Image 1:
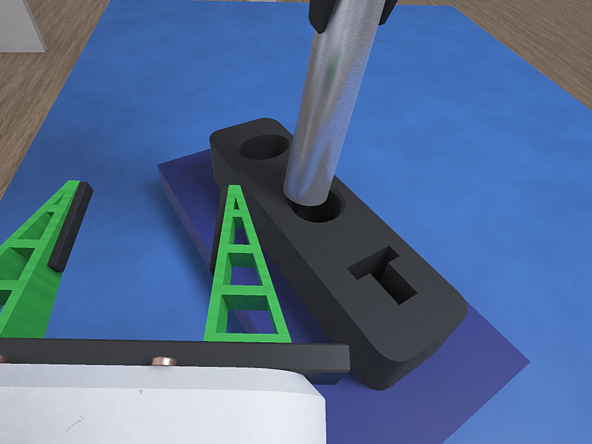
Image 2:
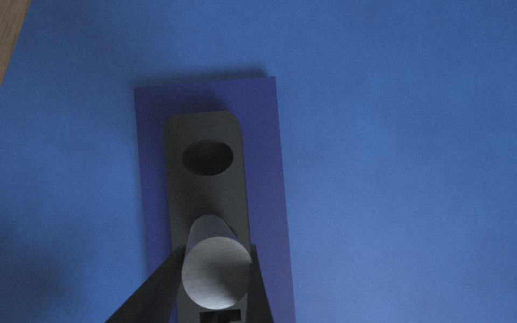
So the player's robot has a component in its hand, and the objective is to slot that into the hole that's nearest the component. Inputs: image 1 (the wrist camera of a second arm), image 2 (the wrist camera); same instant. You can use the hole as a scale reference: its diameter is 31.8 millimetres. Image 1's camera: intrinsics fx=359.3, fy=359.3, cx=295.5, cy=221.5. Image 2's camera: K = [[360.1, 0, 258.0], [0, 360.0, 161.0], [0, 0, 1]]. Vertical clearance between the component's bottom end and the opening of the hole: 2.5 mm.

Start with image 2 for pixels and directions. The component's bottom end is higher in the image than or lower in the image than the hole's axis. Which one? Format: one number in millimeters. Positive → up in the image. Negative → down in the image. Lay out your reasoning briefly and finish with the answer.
Tip at (209, 233), hole at (214, 244)
Gap along the axis ≈ 2.5 mm
Pushed straight in, it lands at (209, 233)
Its miss has a component of 11.0 px up in the image
Scale that way ≈ 1.37 px/mm
Offset = 11.0 / 1.37 = 8.0 mm
So: 8.0

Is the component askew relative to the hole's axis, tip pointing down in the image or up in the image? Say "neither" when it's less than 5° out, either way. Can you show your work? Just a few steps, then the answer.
Tip at (209, 233)
50 mm back along its center line: (211, 244)
If it were straight, that would be at (197, 249)
The difference has a component of 4.9 px up in the image
At about 1.7 px/mm, that's 4.9 / 1.7 = 2.9 mm
Its tail end leans asin(2.9 / 50) = 3° that way, so its tip points down in the image
So: neither

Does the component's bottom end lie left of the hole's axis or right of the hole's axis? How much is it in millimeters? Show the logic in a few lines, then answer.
Tip at (209, 233), hole at (214, 244)
Gap along the axis ≈ 2.5 mm
Pushed straight in, it lands at (209, 233)
Its miss has a component of 5.0 px left
Scale that way ≈ 1.36 px/mm
Offset = 5.0 / 1.36 = 3.7 mm
So: 3.7 mm left

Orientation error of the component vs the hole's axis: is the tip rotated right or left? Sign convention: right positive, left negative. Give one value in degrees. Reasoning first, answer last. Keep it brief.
Tip at (209, 233)
50 mm back along its center line: (211, 244)
If it were straight, that would be at (197, 249)
The difference has a component of 13.8 px right
At about 1.69 px/mm, that's 13.8 / 1.69 = 8.2 mm
Its tail end leans asin(8.2 / 50) = 9° that way, so its tip points left
So: -9

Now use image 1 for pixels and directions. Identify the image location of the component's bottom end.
(305, 191)

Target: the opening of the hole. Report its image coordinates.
(316, 201)

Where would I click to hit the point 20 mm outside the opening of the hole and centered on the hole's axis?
(320, 176)

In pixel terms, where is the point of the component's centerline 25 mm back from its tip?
(313, 156)

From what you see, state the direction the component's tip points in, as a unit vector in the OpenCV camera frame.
[-0.18, 0.75, 0.63]

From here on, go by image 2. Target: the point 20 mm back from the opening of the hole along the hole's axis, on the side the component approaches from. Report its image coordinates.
(211, 250)

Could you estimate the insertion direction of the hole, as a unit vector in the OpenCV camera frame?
[0.00, 0.02, 1.00]

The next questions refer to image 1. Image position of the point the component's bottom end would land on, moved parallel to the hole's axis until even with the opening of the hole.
(304, 195)
